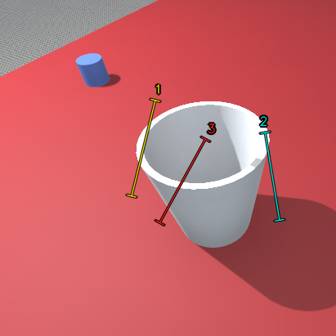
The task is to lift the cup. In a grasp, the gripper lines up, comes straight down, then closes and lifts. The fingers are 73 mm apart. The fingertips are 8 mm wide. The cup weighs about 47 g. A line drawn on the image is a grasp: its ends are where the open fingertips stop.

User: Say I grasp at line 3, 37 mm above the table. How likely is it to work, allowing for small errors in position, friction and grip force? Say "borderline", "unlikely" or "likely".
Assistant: likely
